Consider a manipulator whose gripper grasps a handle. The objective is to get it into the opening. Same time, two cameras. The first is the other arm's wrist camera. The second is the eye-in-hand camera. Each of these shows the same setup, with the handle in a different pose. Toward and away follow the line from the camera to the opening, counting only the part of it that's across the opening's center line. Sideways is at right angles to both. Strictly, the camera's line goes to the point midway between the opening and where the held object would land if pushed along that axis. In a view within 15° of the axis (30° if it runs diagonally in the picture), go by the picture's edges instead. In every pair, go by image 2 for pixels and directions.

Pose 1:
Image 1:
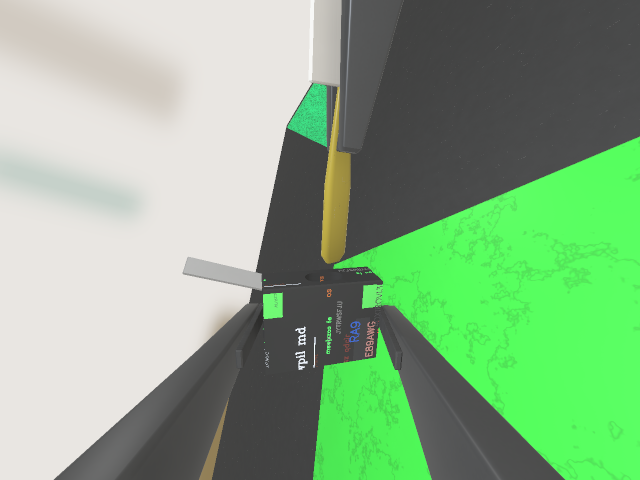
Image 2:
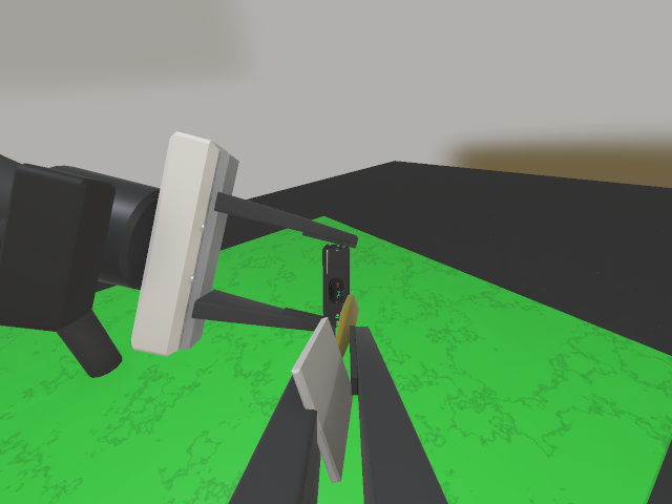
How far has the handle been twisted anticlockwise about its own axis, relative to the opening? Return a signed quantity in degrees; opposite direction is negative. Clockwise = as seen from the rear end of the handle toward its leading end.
19

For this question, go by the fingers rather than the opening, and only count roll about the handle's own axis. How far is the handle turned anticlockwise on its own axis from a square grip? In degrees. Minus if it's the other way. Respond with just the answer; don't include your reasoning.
19

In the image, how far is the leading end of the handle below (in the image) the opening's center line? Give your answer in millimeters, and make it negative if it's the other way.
7

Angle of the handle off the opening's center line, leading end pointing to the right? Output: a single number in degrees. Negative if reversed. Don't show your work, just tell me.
6

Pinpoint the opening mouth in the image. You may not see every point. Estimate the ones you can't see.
[336, 290]

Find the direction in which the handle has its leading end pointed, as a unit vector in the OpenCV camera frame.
[0.11, -0.10, 0.99]

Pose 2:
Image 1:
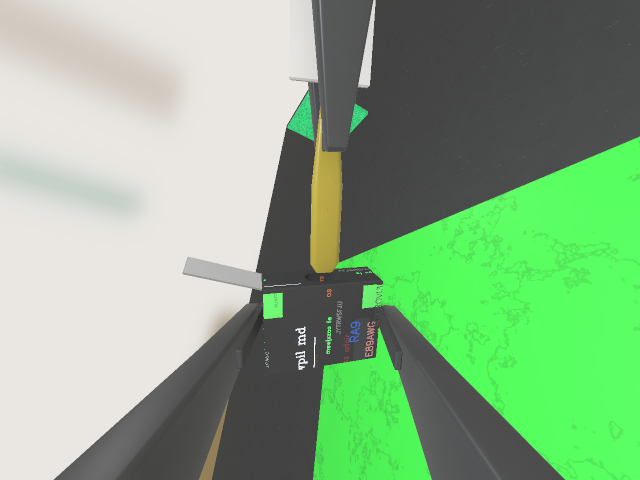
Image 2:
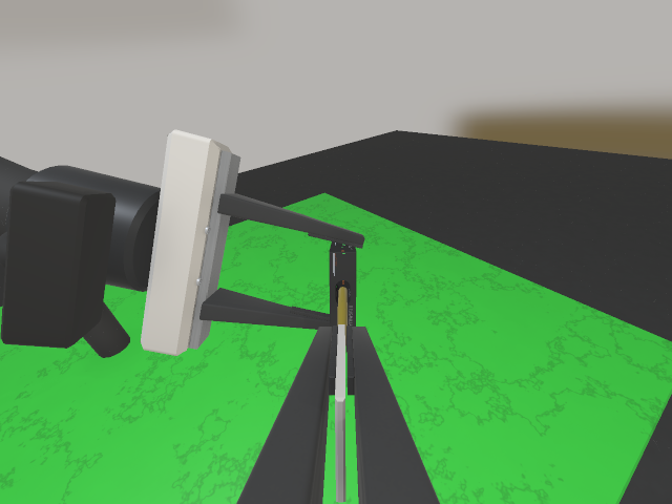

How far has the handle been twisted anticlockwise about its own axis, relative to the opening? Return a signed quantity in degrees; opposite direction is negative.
0

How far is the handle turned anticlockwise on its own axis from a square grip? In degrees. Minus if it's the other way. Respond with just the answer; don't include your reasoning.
0

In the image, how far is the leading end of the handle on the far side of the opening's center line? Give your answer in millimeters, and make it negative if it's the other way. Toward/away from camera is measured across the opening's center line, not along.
0

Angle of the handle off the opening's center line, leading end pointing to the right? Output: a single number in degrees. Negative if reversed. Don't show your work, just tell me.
0

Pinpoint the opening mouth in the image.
[342, 293]

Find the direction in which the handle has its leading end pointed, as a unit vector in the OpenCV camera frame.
[0.00, -0.20, 0.98]

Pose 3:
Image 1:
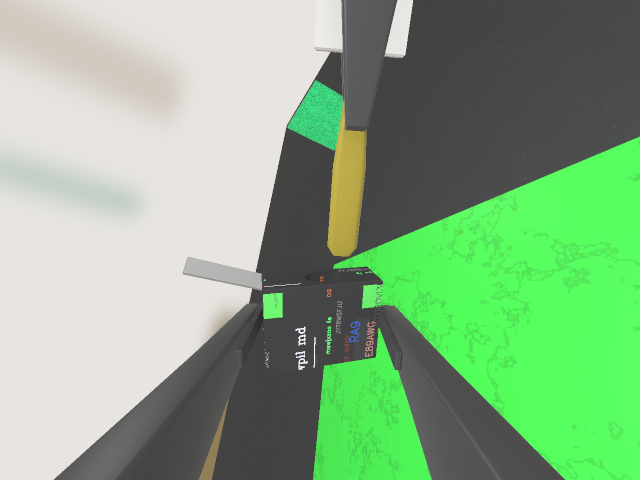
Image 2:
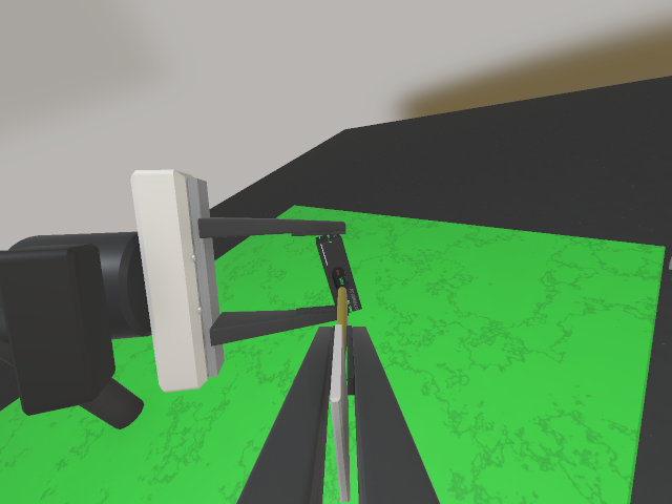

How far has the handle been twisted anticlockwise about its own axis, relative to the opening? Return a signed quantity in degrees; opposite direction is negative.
-11

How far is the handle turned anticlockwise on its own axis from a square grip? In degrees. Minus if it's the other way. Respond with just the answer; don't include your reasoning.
4

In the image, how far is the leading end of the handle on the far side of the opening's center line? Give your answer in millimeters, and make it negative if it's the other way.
7

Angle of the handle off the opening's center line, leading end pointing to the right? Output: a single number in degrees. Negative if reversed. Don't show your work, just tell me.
6

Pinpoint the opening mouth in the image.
[340, 279]

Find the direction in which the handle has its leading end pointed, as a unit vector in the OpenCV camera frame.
[0.00, -0.20, 0.98]

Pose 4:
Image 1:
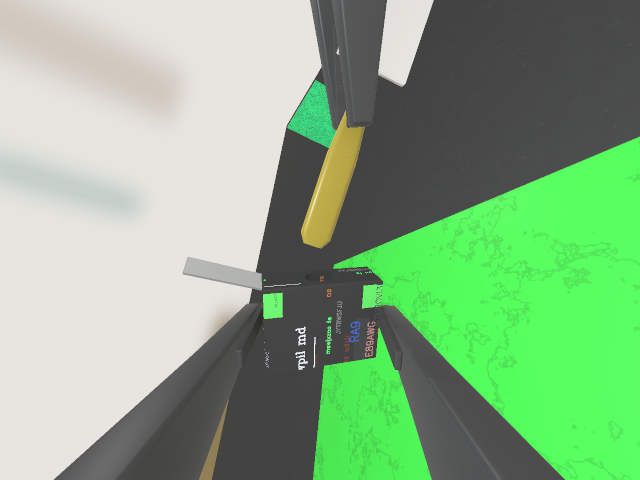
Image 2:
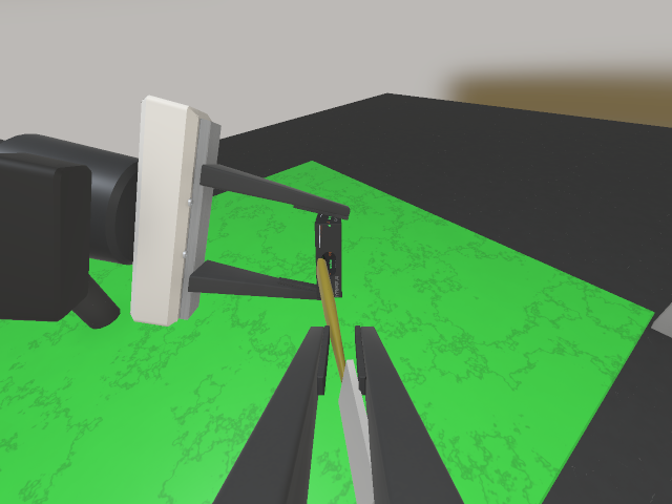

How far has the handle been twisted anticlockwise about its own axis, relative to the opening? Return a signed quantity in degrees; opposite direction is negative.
-4

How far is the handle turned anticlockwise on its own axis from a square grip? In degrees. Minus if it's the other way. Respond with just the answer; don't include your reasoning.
-7

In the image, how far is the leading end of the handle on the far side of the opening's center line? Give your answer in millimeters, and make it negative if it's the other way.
-6

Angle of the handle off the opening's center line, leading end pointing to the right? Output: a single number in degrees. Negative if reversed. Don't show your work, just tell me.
-11

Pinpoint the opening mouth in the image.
[328, 264]

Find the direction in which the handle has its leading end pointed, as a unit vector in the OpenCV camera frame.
[-0.19, -0.60, 0.78]

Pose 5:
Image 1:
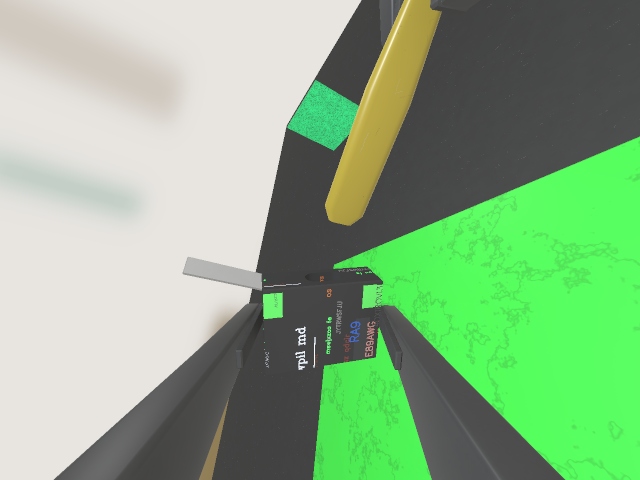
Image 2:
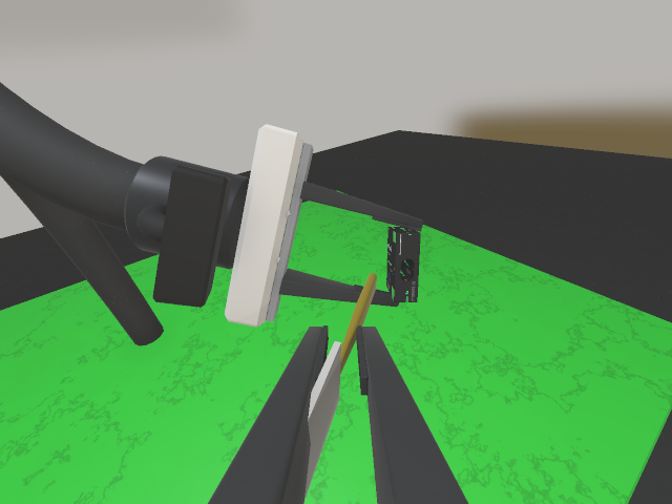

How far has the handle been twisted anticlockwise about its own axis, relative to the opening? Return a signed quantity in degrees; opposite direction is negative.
-4

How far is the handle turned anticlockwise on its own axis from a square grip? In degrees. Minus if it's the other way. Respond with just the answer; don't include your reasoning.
-2

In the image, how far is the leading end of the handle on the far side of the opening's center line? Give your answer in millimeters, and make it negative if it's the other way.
-16

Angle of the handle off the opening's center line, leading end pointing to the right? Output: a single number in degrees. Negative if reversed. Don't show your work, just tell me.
21

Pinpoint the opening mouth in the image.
[407, 270]

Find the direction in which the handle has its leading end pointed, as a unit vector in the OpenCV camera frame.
[0.28, -0.40, 0.87]
